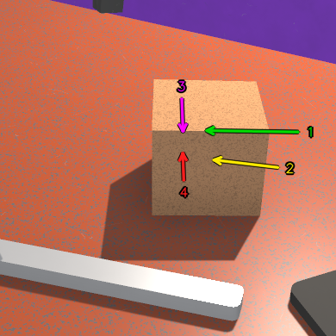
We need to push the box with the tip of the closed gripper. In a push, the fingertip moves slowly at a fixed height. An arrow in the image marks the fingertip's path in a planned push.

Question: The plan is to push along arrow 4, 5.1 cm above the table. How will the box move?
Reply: It slides, and turns clockwise by about 10° (seen from above).
